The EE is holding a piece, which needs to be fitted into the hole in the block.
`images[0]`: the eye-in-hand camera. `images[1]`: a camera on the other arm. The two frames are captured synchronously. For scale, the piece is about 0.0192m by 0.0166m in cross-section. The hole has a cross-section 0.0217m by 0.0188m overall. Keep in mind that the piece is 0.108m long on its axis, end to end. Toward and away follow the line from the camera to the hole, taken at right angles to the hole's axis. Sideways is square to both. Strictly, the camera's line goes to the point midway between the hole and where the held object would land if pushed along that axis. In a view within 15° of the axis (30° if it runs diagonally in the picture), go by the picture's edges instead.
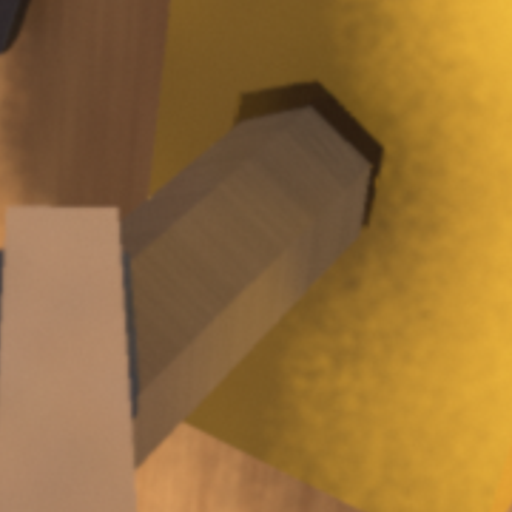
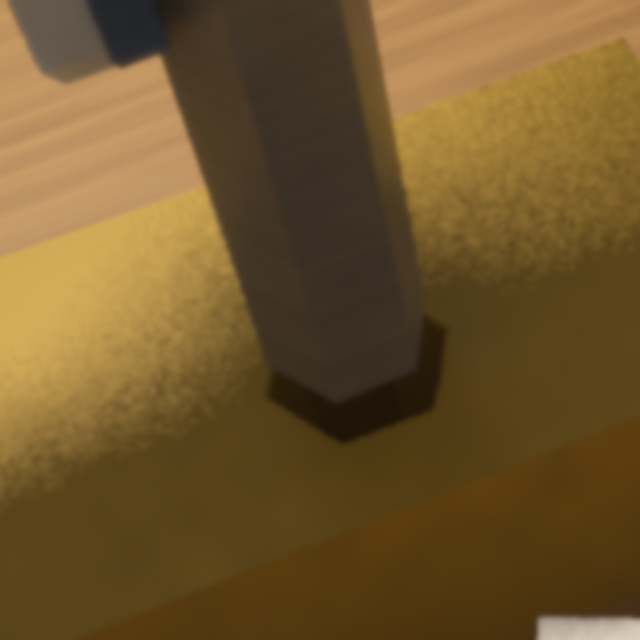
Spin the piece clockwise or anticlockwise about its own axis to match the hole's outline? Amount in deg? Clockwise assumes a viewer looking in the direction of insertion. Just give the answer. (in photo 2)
2 degrees clockwise
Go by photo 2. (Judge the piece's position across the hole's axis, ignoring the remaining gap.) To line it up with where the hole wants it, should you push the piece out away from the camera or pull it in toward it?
Pull in
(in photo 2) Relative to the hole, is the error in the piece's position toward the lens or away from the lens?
Away from the lens
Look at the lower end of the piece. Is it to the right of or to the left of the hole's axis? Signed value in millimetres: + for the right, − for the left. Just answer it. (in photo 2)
-0.3
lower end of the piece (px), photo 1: (300, 177)
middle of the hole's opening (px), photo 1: (302, 160)
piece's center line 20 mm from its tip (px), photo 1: (216, 255)
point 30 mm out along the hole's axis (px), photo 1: (174, 277)
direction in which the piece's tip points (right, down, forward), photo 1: [0.57, -0.43, 0.70]
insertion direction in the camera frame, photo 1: [0.57, -0.43, 0.70]
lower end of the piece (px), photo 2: (347, 332)
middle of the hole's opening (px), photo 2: (357, 362)
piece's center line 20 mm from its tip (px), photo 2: (313, 203)
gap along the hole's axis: 3.6 mm
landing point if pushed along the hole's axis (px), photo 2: (352, 352)
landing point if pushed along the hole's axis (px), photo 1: (314, 164)
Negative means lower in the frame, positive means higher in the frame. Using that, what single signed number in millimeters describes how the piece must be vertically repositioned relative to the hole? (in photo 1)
+1.3 mm
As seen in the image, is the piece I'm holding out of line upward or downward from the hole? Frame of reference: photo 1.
downward
